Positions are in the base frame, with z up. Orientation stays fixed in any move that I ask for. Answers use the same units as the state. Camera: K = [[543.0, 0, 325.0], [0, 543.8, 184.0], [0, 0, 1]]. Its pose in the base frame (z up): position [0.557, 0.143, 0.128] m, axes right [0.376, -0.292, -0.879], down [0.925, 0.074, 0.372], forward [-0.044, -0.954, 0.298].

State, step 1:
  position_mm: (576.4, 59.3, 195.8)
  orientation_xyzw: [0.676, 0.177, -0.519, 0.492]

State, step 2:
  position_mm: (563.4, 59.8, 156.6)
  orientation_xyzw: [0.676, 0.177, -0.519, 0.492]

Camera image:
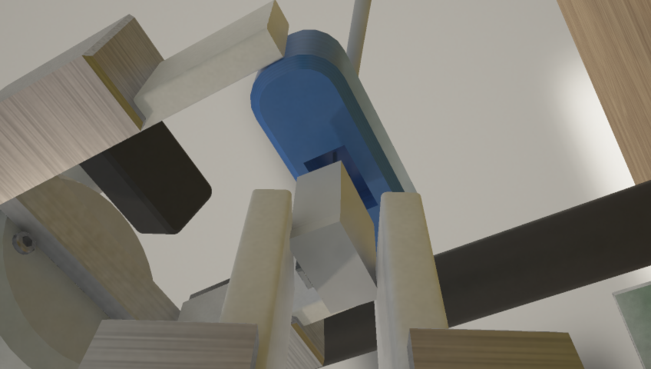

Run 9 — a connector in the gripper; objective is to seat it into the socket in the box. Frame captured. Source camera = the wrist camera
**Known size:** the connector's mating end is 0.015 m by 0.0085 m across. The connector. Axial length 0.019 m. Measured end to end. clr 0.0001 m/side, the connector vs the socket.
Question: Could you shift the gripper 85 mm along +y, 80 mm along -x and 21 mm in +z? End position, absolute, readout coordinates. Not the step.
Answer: (483.4, 144.8, 177.6)
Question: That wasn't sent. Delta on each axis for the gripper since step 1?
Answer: (-13.0, 0.5, -39.2)
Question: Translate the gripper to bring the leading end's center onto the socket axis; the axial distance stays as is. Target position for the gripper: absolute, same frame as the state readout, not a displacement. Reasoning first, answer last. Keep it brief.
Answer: Now at (563.4, 59.8, 156.6)
Move by (1.5, -1.0, -0.1)
x: 563.4 + 1.5 = 564.9
y: 59.8 - 1.0 = 58.8
z: 156.6 - 0.1 = 156.5
Answer: (564.9, 58.8, 156.5)
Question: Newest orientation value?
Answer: [0.676, 0.177, -0.519, 0.492]
